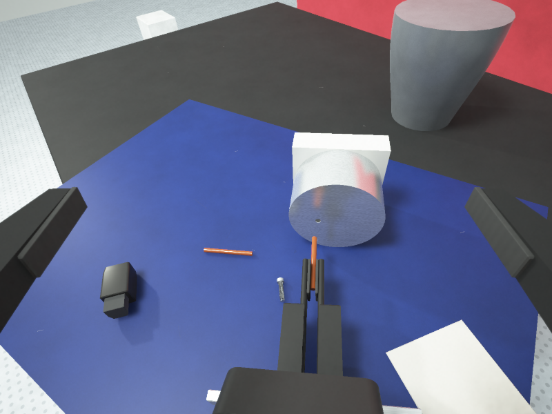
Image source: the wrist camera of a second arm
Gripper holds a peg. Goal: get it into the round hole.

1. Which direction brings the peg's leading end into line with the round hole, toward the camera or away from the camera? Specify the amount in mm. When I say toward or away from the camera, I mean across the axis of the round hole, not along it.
toward, 1.7 mm
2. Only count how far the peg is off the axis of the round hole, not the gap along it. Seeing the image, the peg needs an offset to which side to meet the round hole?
The right
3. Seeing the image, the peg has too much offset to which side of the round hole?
The left
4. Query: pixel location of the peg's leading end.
x=314, y=237
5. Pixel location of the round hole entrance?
x=318, y=220
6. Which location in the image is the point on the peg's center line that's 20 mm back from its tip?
x=313, y=258
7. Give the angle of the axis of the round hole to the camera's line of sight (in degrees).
50°
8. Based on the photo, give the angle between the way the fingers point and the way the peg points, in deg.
0°
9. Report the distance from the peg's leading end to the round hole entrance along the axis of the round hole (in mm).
17.3 mm
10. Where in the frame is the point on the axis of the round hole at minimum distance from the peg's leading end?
x=316, y=236
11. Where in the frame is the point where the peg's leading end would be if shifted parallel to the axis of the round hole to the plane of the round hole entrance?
x=315, y=221
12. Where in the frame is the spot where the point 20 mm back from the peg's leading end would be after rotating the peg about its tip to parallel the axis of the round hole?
x=312, y=258
